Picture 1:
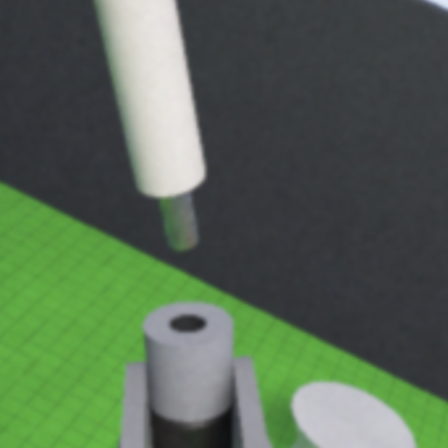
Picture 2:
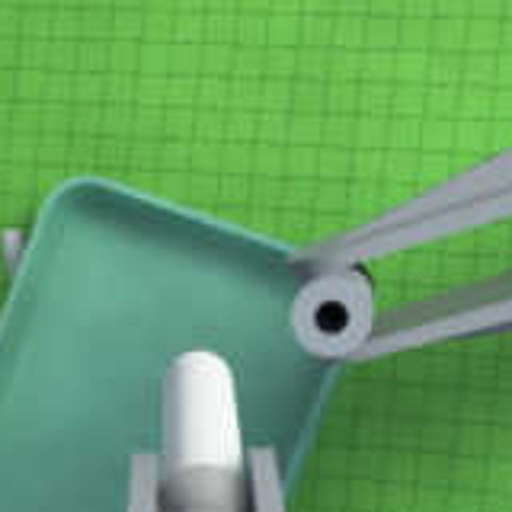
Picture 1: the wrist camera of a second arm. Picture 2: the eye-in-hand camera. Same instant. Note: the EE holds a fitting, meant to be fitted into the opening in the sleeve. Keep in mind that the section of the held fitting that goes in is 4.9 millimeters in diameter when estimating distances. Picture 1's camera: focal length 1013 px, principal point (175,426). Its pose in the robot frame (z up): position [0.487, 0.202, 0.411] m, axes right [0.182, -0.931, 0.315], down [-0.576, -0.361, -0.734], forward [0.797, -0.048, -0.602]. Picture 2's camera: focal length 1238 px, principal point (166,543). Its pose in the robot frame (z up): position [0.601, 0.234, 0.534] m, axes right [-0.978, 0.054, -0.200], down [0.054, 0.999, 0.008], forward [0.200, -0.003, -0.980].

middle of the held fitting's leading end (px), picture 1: (183,241)
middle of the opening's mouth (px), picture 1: (187,323)
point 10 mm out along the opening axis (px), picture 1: (185,260)
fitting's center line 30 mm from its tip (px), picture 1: (147,63)
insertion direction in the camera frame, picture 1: [0.04, 0.81, 0.58]
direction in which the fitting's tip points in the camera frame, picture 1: [0.18, 0.72, 0.67]
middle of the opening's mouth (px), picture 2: (331,317)
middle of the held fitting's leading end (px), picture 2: (195,359)
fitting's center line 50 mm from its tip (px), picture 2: (203,486)
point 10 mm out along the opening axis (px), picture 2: (328,330)
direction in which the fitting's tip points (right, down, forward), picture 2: [0.00, -0.45, 0.89]
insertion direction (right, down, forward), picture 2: [0.17, -0.36, 0.92]
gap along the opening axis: 2.2 mm
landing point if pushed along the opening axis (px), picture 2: (197,356)
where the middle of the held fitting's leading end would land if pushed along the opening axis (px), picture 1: (184,254)
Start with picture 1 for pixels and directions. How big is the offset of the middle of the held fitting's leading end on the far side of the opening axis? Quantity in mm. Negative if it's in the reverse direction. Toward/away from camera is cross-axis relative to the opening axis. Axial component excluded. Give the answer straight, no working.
22.7
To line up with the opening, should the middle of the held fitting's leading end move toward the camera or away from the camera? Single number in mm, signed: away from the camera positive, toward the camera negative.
-22.7
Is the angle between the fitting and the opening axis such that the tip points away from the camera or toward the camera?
away
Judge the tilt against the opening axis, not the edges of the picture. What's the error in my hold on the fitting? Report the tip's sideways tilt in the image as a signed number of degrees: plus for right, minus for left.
8.1°
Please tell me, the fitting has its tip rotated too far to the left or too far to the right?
Too far to the right.
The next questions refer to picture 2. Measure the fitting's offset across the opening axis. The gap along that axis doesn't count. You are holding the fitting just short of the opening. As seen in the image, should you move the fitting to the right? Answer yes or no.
Yes
